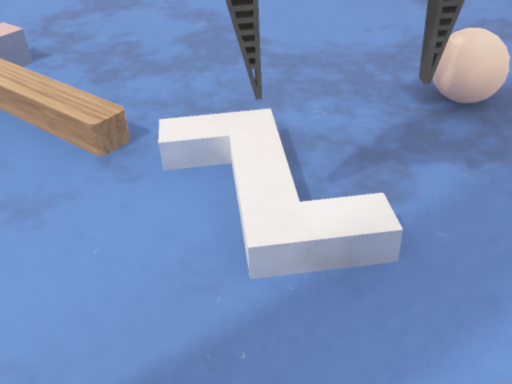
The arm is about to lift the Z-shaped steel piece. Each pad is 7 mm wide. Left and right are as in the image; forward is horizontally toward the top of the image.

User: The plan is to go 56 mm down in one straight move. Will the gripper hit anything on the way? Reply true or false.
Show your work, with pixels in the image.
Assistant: Path of the gripper's tip: (342, 88) to (337, 187)
Height above the table: 66 mm to 10 mm
After 48 mm, a finger hits the Z-shaped steel piece at (264, 176).
Answer: true
